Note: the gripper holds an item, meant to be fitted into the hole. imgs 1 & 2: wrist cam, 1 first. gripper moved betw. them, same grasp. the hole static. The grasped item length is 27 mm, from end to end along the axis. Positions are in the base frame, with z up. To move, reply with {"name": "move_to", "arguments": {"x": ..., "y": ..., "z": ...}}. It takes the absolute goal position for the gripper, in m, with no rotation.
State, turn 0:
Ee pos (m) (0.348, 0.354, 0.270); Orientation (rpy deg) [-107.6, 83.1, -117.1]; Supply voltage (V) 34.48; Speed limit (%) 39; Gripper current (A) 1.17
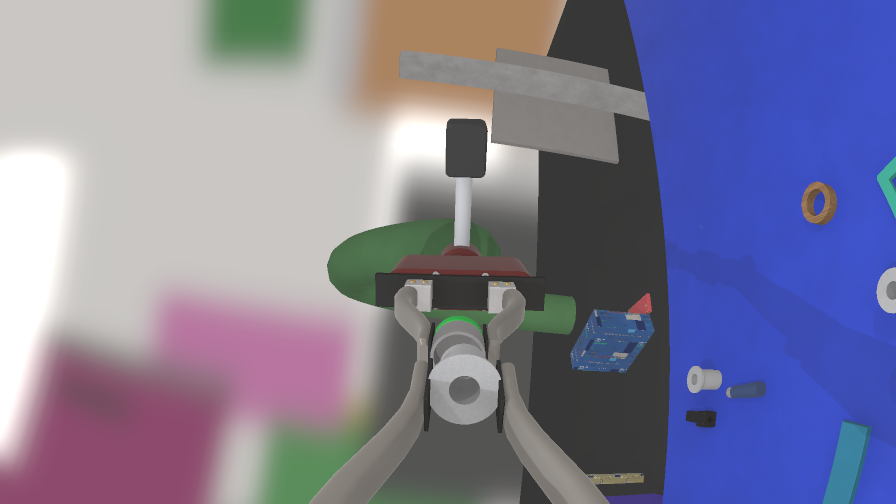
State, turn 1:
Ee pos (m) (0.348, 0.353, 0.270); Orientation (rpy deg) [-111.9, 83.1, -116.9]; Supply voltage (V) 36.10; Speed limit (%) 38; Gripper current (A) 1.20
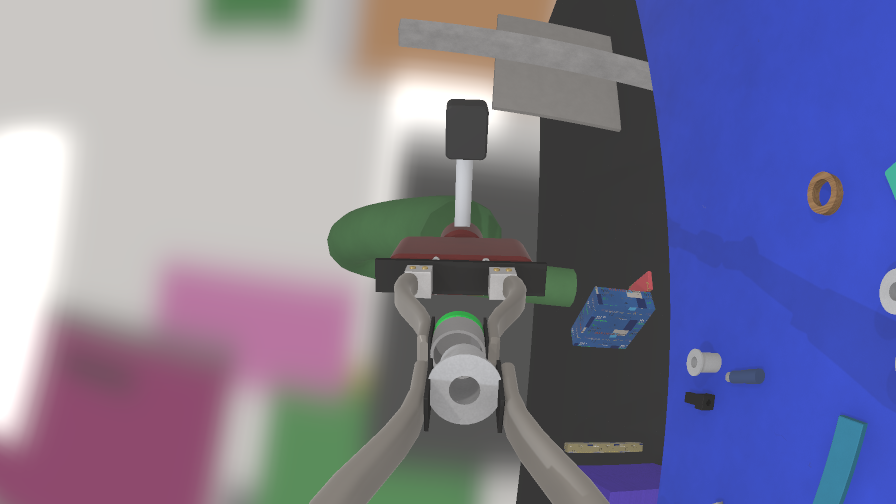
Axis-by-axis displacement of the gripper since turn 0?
(0.000, -0.001, 0.000)
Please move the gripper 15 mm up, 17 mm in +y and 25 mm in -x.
{"name": "move_to", "arguments": {"x": 0.323, "y": 0.370, "z": 0.285}}
